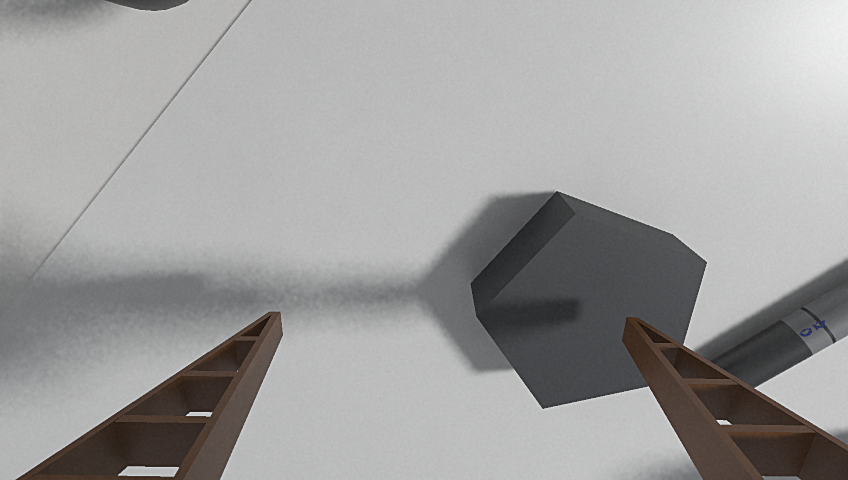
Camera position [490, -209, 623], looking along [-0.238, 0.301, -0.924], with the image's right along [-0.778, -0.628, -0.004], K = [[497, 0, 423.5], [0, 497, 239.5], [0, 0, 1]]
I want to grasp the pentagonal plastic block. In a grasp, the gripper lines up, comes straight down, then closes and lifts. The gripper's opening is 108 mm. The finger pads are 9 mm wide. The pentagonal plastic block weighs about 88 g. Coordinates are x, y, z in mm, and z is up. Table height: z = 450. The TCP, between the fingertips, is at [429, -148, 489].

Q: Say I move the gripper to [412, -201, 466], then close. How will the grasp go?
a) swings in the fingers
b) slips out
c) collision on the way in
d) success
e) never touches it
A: b
